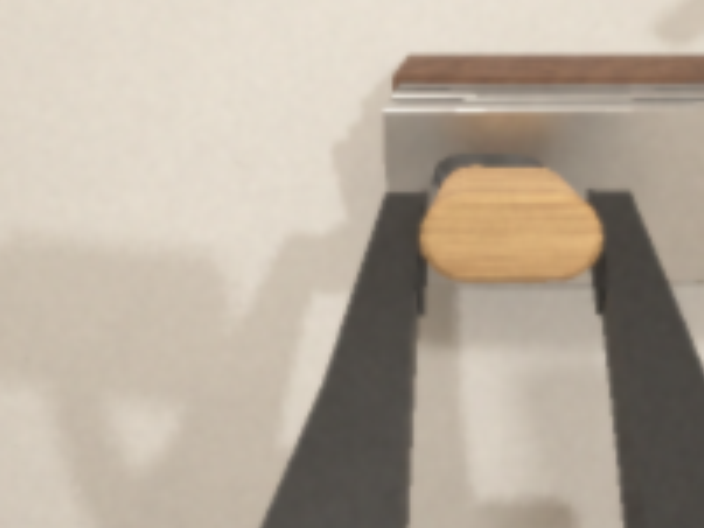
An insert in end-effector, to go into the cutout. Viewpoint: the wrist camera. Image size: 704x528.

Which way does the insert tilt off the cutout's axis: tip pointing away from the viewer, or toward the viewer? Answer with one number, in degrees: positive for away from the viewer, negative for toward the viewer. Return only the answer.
12

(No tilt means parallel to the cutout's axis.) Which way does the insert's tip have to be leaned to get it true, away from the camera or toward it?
Toward

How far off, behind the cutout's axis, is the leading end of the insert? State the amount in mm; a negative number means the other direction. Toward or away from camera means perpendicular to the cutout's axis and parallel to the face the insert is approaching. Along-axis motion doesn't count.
-2.9

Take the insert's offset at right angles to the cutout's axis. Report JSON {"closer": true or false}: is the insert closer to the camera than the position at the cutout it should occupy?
{"closer": true}

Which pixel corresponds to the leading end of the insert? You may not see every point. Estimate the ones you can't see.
[503, 197]

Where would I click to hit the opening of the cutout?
[489, 182]

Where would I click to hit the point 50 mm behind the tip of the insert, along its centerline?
[510, 235]

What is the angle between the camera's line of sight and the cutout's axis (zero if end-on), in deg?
18 degrees

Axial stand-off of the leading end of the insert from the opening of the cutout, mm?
Can't tell exactly at this size: probably 14 to 35 mm. A closer look would help.

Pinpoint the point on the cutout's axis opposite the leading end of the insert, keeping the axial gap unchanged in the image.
[488, 209]

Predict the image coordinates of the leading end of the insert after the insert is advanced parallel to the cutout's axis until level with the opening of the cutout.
[503, 172]
